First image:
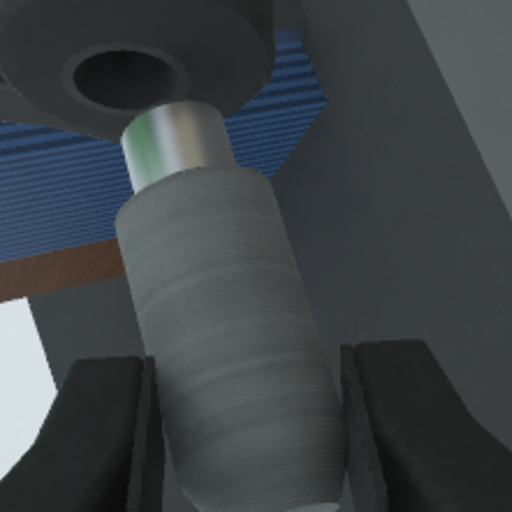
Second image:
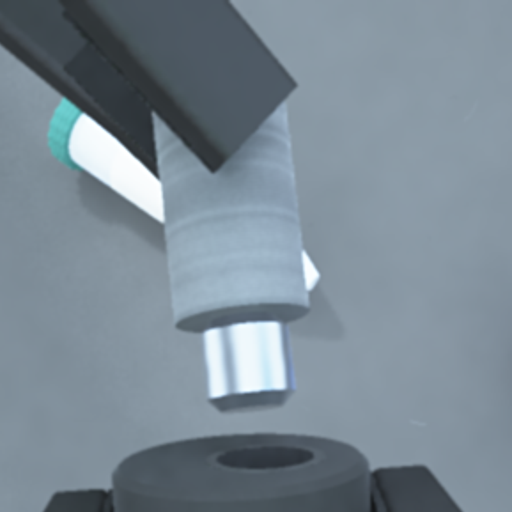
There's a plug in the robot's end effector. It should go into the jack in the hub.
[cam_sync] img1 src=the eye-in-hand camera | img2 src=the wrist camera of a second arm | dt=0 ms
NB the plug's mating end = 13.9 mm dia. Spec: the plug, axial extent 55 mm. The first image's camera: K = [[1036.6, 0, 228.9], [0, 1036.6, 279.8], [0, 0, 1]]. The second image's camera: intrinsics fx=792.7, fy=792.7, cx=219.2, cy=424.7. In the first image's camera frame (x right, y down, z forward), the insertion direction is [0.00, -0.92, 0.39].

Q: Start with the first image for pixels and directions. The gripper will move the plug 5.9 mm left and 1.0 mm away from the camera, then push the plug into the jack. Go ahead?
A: Not yet. Swing the plug's tail end 14° left and 2° away from the camera, pivoting on its tip. Then make that move, and slide it straight in.
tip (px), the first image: (168,119)
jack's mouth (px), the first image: (126,81)
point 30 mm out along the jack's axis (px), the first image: (118,284)
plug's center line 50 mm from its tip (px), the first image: (269,477)
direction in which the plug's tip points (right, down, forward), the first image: [-0.25, -0.89, 0.39]
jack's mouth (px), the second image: (265,457)
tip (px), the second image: (252,409)
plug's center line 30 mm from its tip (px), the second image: (230,217)
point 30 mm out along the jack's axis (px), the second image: (255,249)
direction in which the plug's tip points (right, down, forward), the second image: [0.11, 0.99, -0.06]
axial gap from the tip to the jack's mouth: 6.3 mm
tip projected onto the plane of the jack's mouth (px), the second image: (254,449)
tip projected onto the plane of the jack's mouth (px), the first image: (169,79)
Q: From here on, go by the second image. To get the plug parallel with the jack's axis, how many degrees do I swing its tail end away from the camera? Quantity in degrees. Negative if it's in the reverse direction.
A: -14
